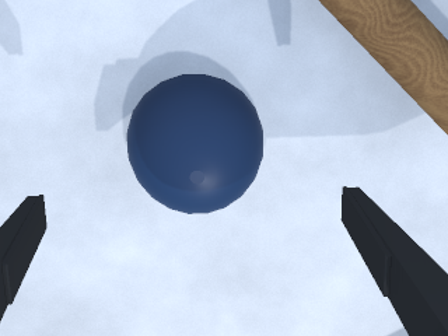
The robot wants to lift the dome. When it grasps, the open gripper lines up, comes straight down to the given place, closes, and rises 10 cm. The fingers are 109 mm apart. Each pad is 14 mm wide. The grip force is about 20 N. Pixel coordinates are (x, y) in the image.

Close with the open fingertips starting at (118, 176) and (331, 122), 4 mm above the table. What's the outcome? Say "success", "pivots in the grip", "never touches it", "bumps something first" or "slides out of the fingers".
success
